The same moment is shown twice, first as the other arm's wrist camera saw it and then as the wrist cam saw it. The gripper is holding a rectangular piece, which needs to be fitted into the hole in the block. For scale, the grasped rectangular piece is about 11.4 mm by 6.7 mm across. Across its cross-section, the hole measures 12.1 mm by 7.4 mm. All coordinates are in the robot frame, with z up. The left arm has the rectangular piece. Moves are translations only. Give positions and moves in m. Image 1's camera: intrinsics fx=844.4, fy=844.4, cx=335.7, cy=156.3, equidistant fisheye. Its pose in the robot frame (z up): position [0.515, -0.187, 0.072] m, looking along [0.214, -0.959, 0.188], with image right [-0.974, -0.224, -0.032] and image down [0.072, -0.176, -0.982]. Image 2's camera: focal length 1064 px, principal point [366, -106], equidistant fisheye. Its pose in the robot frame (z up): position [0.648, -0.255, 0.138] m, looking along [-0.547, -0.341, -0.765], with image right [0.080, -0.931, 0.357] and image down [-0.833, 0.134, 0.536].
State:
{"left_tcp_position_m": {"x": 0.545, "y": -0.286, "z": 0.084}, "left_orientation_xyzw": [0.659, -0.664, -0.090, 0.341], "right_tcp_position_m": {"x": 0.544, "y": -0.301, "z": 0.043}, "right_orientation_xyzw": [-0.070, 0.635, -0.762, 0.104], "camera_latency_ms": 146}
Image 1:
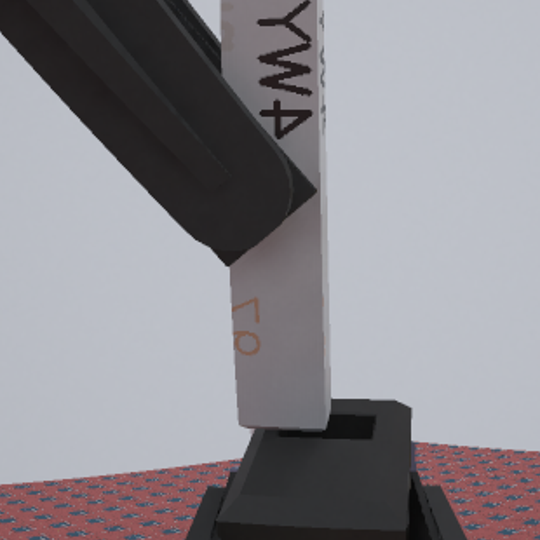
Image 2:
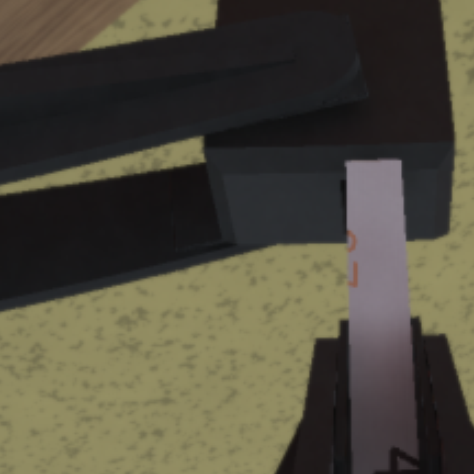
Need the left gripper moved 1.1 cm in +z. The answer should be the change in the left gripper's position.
{"x": 0.000, "y": 0.000, "z": 0.011}
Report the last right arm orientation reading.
[-0.070, 0.635, -0.762, 0.104]
